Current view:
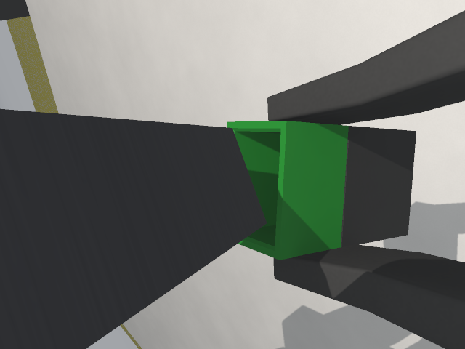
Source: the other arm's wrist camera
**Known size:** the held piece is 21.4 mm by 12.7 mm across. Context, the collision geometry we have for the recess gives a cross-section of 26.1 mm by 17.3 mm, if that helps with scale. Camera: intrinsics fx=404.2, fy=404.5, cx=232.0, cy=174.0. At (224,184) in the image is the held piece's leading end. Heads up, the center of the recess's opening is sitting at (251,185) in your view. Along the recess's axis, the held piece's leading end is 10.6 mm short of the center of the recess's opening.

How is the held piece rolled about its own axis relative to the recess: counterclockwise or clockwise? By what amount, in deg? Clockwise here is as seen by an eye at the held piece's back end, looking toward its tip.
23.4° counterclockwise
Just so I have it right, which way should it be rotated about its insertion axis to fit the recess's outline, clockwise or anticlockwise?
Clockwise
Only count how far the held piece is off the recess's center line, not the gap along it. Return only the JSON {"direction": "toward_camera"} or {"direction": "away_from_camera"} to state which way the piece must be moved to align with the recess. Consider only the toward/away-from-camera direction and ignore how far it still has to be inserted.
{"direction": "away_from_camera"}
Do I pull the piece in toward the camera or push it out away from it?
Push it out away from the camera, 3.9 mm.
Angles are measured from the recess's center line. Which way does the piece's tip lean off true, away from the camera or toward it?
Away
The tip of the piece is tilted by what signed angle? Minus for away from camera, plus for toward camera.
-33.0°
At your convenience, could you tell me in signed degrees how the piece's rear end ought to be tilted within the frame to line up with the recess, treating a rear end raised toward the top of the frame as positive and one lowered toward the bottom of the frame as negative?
+5.0°
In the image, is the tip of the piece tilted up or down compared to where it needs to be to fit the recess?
up
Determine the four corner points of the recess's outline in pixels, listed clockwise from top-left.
(232,131), (278,131), (272,247), (228,231)
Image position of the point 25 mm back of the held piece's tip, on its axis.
(166,200)
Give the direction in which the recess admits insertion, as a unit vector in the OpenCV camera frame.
[0.81, -0.02, 0.59]
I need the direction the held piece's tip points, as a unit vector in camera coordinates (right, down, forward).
[0.35, -0.08, 0.93]
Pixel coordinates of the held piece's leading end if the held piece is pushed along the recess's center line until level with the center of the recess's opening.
(261,183)
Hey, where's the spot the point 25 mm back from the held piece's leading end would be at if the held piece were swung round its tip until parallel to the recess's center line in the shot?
(111,189)
